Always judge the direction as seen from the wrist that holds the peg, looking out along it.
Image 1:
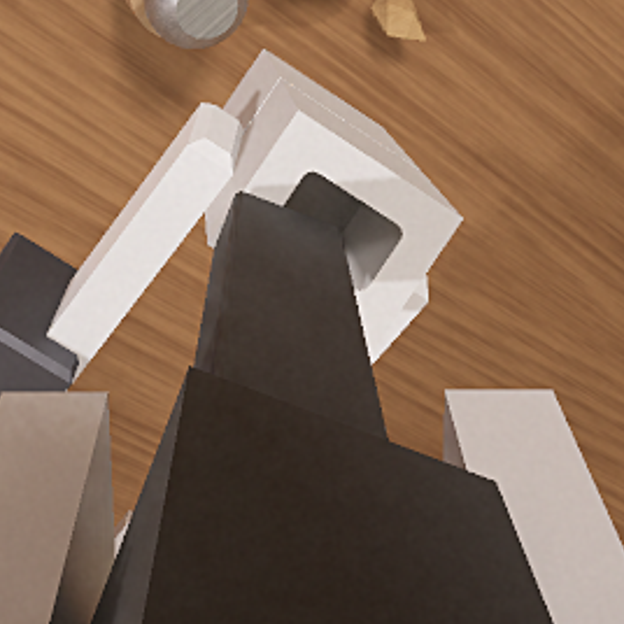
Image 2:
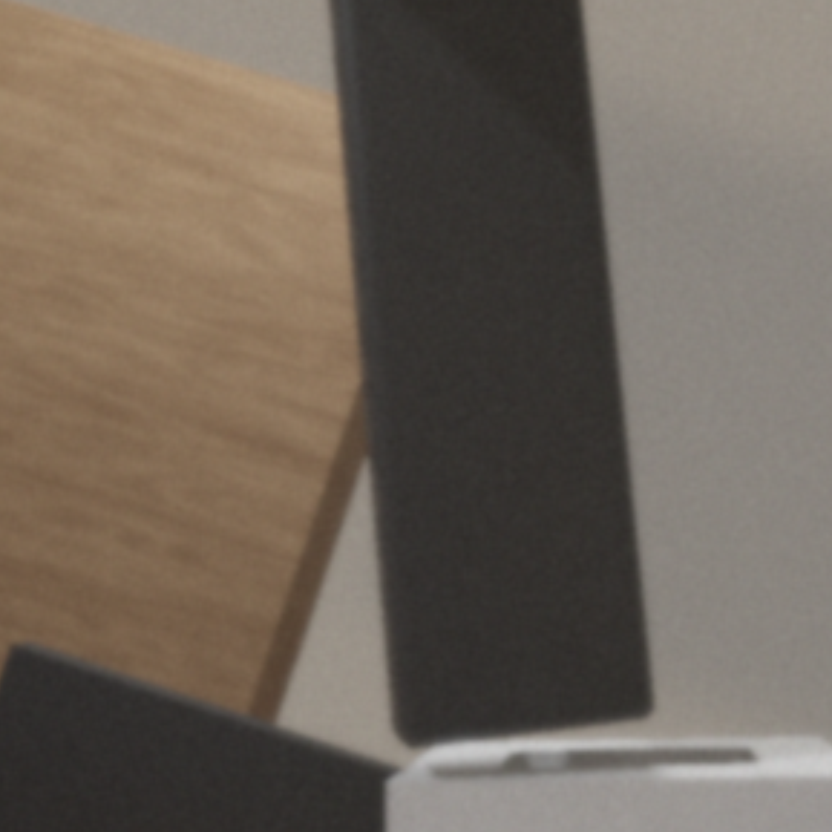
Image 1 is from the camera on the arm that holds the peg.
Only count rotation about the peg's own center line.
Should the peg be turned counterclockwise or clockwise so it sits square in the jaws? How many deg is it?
21.4 degrees counterclockwise
